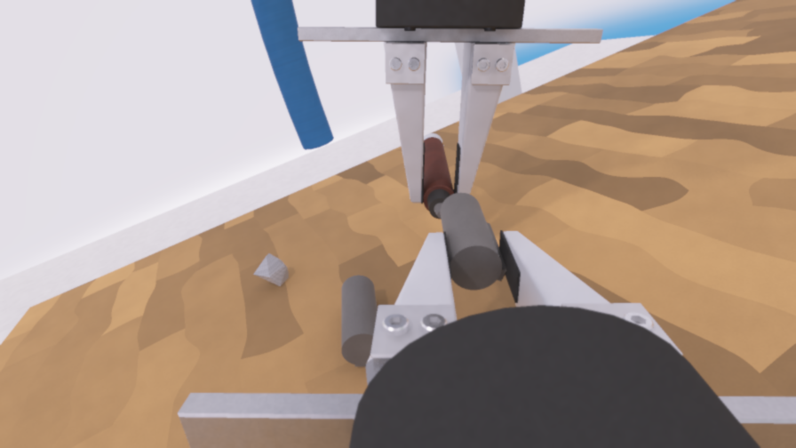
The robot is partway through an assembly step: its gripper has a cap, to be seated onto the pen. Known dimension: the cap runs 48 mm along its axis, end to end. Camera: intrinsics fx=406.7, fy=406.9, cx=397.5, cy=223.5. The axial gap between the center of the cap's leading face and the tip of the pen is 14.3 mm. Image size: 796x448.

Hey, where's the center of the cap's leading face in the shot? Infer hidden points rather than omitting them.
(460, 211)
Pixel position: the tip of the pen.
(441, 214)
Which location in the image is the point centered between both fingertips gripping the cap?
(472, 244)
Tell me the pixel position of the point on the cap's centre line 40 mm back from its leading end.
(472, 256)
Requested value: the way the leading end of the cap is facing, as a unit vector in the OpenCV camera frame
[0.03, -0.44, 0.90]
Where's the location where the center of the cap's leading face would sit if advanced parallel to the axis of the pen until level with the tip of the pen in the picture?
(457, 198)
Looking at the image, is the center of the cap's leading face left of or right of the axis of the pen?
Right
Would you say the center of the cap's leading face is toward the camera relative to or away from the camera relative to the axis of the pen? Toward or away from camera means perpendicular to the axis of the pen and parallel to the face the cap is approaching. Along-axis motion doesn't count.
Toward
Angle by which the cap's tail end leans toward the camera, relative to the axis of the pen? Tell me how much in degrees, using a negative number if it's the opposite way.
1
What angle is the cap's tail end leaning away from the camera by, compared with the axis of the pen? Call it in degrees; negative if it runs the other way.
-1
